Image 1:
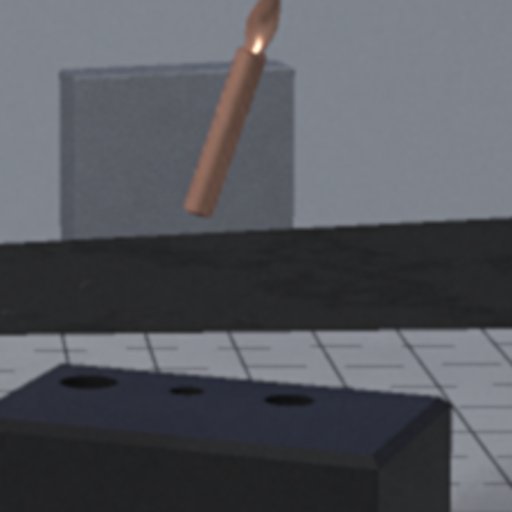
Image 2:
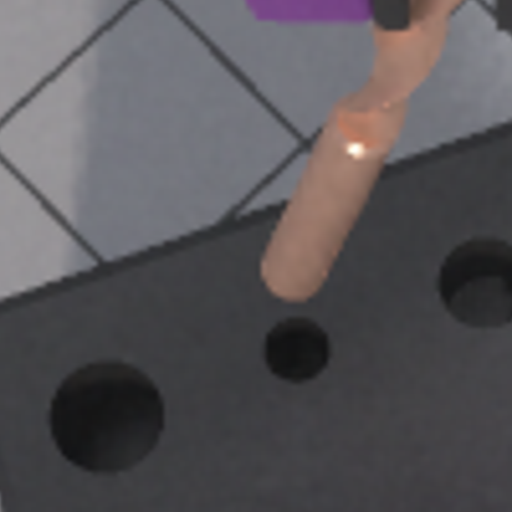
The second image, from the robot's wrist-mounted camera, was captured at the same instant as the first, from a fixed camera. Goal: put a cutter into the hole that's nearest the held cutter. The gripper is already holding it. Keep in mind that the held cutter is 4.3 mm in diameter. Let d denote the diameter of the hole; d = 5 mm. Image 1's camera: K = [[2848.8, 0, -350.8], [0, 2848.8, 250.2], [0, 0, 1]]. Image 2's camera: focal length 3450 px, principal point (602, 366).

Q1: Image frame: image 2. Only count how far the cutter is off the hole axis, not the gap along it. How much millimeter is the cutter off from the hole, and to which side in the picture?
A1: 1.8 mm to the right

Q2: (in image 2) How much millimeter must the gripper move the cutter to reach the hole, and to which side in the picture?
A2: 1.8 mm to the left

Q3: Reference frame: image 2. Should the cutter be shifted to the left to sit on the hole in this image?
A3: Yes

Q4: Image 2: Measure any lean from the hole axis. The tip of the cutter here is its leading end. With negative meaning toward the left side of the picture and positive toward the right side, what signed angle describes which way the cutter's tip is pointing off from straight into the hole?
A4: -15°

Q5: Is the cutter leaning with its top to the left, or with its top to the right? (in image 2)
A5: Top to the right

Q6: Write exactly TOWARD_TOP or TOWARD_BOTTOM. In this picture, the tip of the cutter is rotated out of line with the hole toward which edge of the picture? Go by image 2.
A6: TOWARD_BOTTOM

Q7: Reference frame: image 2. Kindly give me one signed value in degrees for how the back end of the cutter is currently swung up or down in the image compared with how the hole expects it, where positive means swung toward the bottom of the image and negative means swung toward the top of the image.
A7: -10°
